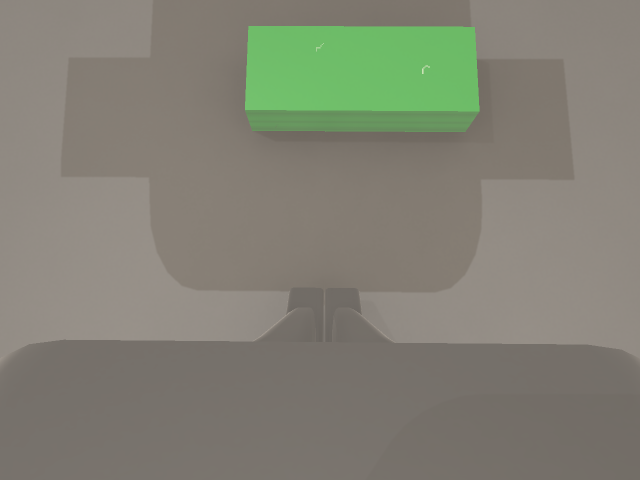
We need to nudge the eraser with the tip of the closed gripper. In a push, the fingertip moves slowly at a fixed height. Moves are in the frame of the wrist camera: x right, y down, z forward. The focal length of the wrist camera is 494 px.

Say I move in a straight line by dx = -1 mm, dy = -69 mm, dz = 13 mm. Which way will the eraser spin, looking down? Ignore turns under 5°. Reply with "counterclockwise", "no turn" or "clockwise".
clockwise
